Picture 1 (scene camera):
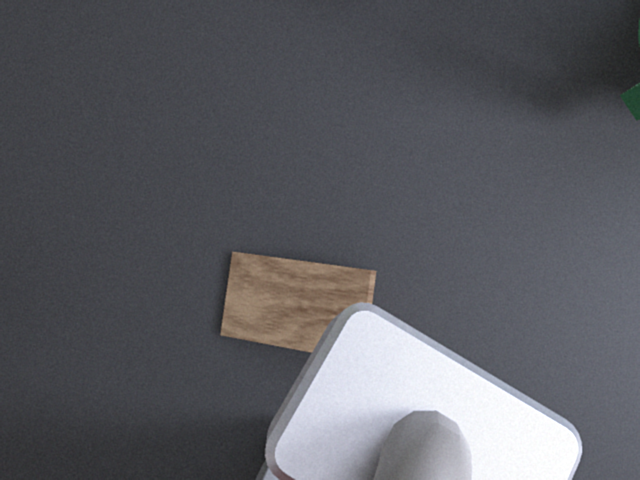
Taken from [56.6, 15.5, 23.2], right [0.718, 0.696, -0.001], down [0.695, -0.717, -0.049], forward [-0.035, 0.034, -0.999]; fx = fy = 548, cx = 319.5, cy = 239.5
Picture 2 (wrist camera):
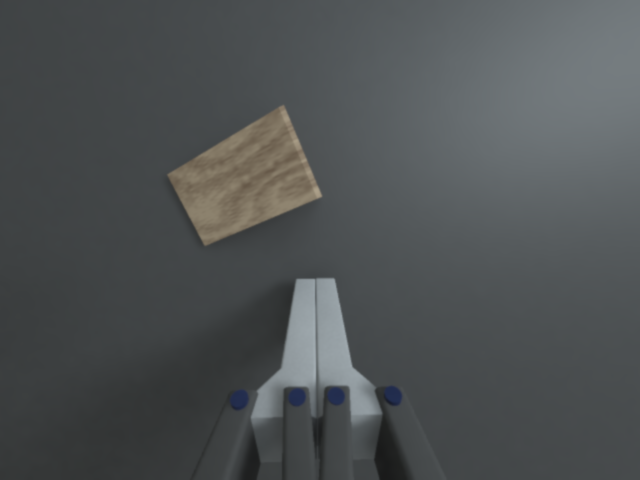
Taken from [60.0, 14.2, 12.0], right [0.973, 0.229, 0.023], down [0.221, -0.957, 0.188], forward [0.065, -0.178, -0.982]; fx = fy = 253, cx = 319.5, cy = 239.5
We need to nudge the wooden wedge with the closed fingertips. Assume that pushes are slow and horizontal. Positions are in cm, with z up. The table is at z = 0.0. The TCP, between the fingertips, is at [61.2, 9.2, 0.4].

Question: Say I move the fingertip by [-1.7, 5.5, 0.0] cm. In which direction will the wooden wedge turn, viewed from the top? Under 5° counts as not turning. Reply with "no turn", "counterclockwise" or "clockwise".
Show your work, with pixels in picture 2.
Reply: The push goes from [315, 298] to [305, 176].
In picture 2, it goes mostly up.
The center of mass is at [258, 178].
The push's line passes right of the center of mass.
Pushing up, right of the center of mass, turns it counterclockwise.
Answer: counterclockwise

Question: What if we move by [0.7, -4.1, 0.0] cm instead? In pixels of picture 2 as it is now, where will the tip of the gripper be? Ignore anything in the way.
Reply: [310, 373]
